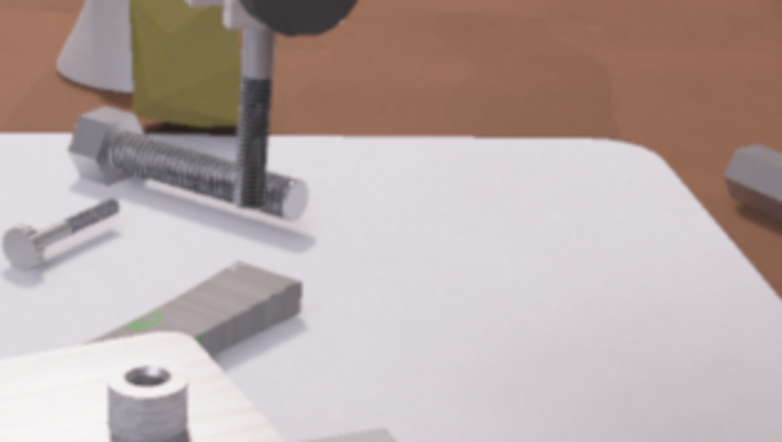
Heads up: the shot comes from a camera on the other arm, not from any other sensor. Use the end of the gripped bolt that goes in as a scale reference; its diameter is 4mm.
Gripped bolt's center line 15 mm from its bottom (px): (256, 86)
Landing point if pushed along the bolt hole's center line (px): (243, 389)
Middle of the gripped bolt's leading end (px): (248, 205)
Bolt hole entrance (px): (147, 376)
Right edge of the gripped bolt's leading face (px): (265, 205)
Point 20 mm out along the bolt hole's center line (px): (148, 230)

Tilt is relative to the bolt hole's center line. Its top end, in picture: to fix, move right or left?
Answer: left
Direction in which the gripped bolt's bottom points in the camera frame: [-0.09, 0.95, 0.29]
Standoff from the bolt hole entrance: 25 mm

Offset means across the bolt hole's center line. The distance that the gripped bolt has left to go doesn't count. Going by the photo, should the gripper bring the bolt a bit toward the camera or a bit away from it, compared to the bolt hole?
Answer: A bit away from the camera, 3 mm.

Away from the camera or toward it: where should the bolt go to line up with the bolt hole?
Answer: Away from it

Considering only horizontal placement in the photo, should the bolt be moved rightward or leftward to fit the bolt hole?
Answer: It should be moved leftward.

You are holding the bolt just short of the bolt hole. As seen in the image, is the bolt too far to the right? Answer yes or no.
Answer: Yes
